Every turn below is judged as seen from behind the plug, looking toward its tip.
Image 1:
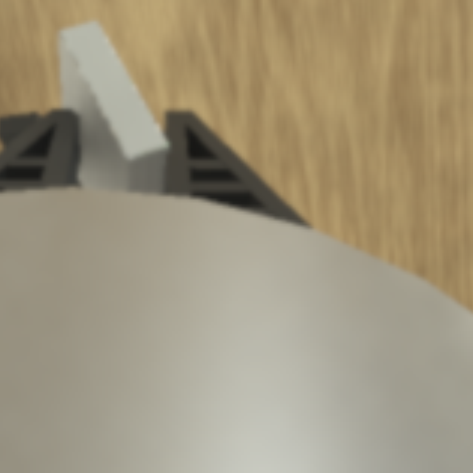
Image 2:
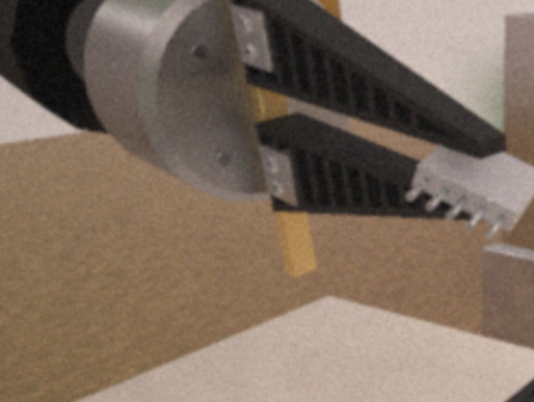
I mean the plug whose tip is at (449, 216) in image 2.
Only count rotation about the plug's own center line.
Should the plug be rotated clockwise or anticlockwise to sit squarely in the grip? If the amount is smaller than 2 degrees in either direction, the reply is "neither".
clockwise
